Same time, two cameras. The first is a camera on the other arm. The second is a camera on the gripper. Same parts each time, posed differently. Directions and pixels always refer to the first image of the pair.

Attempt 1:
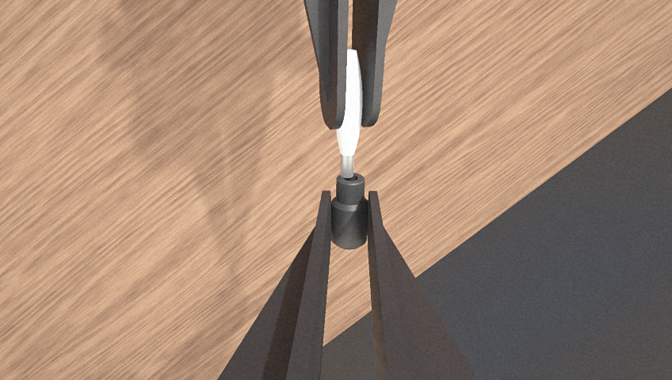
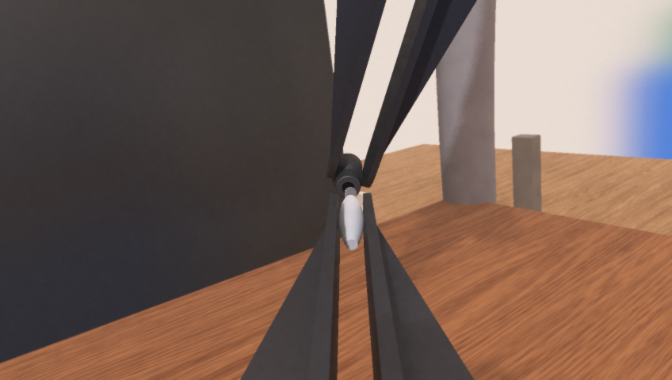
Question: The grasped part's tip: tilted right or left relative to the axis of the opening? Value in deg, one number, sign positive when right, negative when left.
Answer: -0.2

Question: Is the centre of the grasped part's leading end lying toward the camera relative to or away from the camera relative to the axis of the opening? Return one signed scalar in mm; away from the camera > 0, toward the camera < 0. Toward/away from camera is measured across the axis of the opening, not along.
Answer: 1.3

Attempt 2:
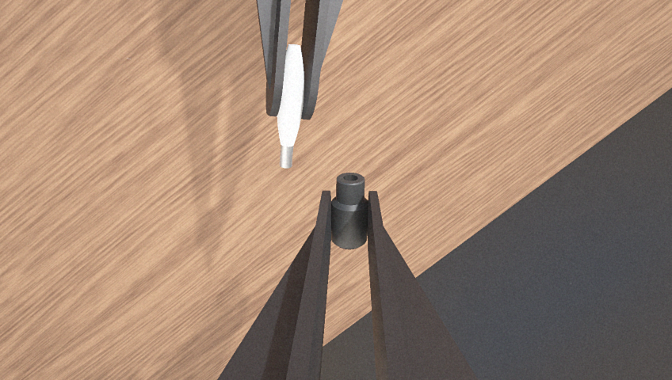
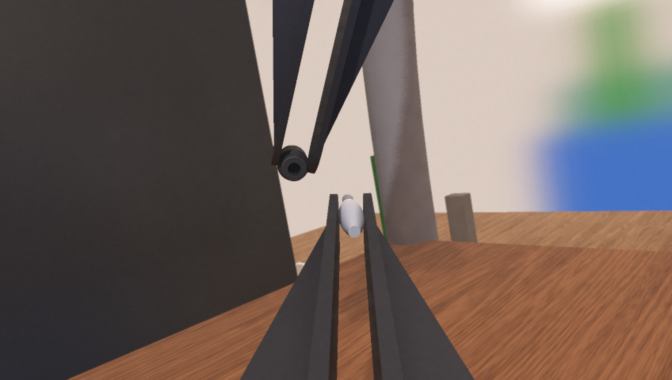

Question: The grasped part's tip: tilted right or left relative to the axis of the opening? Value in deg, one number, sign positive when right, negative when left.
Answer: -6.1

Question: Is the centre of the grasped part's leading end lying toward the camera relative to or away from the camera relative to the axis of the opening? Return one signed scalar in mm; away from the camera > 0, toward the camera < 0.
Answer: 8.4

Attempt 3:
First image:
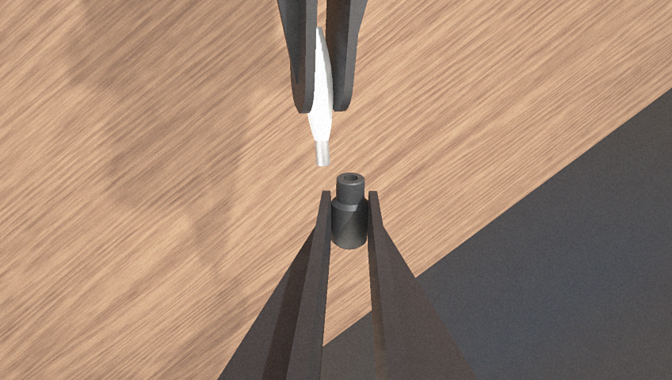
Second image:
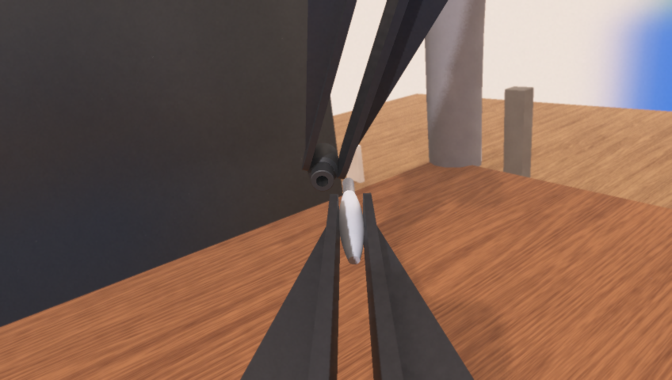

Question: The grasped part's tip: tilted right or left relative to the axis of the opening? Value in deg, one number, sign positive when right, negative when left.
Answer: 3.4

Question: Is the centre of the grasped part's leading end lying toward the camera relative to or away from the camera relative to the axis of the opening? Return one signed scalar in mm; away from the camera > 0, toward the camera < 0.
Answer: -5.6
